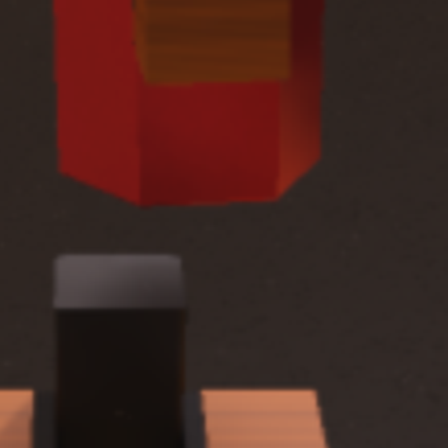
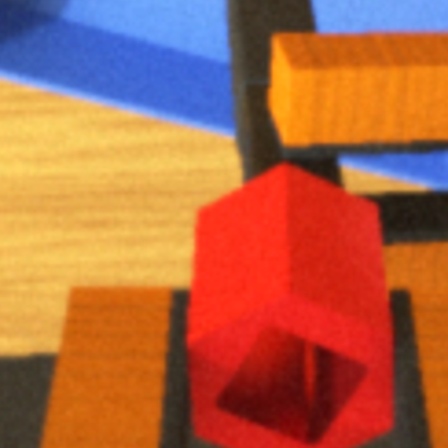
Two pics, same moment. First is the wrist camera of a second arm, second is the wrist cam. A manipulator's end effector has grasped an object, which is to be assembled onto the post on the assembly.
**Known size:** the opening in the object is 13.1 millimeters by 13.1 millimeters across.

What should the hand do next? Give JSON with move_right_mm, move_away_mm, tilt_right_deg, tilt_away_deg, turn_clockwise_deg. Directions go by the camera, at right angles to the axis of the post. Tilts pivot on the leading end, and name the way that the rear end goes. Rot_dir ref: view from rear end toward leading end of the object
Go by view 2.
{"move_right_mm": 1.5, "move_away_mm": 7.3, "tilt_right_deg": 3, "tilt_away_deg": -1, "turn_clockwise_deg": -25}
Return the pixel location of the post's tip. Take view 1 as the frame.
(119, 281)
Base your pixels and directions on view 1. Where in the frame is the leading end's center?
(190, 167)
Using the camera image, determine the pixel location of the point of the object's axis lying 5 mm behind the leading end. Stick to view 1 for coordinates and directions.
(190, 118)
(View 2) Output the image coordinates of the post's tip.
(299, 249)
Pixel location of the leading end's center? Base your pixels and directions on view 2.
(288, 249)
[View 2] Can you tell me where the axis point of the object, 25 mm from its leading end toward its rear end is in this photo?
(291, 375)
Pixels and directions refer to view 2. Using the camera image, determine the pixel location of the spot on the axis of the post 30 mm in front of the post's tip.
(318, 387)
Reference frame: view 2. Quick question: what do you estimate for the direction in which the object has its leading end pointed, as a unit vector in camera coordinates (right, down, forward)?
[-0.02, -0.51, 0.86]
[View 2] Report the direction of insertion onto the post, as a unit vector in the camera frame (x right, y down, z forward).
[-0.08, -0.49, 0.87]
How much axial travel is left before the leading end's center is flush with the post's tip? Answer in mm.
11.0 mm
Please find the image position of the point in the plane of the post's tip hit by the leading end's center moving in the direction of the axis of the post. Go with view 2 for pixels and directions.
(282, 204)
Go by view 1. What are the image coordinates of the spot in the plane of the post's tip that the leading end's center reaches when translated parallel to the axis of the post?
(187, 270)
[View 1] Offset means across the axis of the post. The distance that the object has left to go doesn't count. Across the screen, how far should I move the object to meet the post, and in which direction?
6.8 mm to the left
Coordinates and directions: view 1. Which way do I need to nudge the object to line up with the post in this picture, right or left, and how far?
Left, 6.8 mm
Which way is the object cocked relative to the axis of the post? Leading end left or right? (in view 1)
right
